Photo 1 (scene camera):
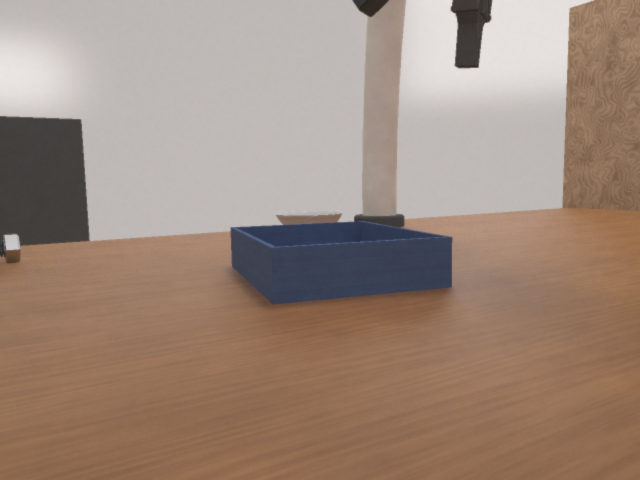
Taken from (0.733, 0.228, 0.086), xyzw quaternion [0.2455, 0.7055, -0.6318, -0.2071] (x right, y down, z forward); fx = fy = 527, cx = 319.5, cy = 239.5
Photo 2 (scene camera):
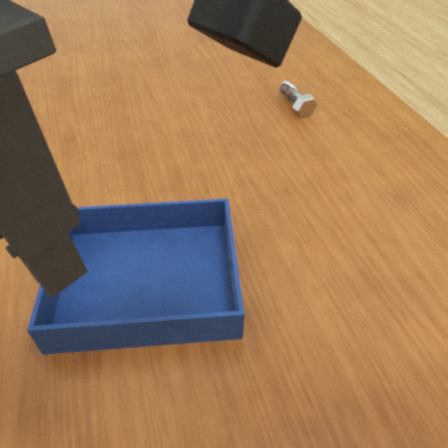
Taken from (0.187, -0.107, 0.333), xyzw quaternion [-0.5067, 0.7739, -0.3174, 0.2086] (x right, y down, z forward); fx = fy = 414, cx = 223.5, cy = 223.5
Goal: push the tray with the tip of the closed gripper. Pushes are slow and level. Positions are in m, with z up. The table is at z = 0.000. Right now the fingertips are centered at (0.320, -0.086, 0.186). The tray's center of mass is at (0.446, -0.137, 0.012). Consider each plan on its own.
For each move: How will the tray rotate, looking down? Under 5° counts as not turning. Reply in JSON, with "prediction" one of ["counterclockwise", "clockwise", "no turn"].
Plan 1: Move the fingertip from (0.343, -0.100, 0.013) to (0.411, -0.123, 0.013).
{"prediction": "no turn"}
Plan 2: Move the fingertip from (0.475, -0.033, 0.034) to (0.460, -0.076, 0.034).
{"prediction": "no turn"}
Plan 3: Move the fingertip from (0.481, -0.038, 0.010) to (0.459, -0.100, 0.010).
{"prediction": "no turn"}
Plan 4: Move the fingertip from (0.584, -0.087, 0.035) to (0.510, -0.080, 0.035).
{"prediction": "counterclockwise"}
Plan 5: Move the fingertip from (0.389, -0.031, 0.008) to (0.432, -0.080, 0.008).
{"prediction": "clockwise"}
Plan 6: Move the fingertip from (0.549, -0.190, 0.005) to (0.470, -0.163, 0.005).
{"prediction": "clockwise"}
